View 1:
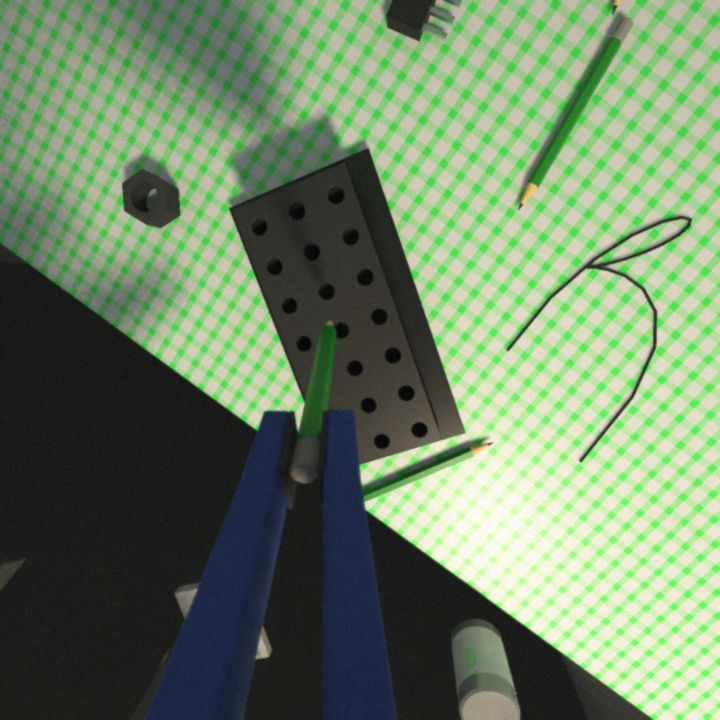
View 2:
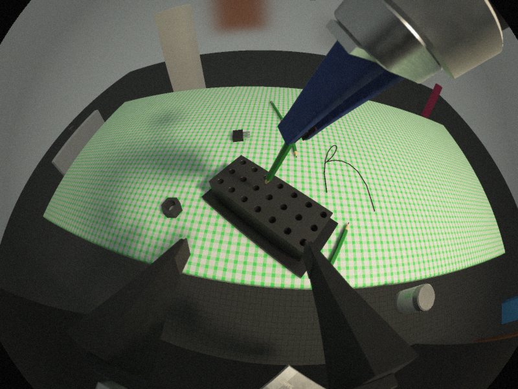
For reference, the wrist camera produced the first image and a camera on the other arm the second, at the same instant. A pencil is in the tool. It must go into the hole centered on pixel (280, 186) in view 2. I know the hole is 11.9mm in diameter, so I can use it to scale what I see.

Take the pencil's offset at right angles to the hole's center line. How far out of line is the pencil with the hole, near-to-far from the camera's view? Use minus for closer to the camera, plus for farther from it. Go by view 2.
-18 mm

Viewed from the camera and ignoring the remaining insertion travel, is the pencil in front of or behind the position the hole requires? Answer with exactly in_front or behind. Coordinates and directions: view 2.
in_front

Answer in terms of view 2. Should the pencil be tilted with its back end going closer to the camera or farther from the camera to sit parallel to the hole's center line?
farther

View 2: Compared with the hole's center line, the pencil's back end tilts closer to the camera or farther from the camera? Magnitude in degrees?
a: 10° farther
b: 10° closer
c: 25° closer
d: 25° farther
b

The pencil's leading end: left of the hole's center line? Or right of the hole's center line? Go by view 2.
left

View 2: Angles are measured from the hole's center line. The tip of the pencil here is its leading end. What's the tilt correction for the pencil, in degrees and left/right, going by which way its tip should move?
15° right

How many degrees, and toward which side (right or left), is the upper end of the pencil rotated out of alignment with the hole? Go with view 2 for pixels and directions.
15° to the right
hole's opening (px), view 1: (379, 316)
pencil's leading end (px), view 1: (330, 320)
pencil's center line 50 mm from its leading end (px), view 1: (325, 351)
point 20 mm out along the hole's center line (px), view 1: (376, 318)
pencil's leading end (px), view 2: (265, 184)
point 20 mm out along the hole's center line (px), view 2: (280, 178)
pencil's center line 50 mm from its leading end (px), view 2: (274, 168)
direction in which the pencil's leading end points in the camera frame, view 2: [-0.23, 0.39, 0.89]
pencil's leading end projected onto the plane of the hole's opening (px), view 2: (265, 193)
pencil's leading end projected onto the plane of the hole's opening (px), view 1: (337, 317)

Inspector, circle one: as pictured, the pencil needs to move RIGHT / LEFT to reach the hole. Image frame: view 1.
Right

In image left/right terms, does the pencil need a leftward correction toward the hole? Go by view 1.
No
